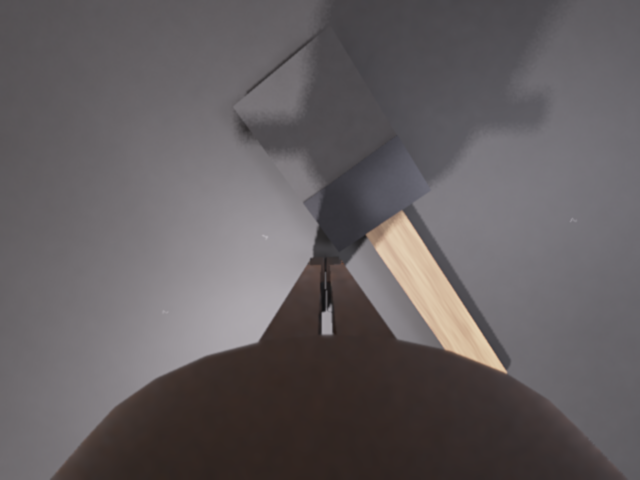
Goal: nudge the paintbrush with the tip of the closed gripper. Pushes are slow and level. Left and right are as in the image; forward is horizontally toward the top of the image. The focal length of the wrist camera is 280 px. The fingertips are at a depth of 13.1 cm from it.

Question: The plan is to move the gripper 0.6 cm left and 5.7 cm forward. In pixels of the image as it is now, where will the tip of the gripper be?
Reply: (311, 141)

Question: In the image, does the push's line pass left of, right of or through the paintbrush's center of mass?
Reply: Left of it

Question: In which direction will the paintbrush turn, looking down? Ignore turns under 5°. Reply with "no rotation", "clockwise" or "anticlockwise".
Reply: clockwise

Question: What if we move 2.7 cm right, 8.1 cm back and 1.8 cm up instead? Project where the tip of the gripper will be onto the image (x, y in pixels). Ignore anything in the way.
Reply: (380, 440)
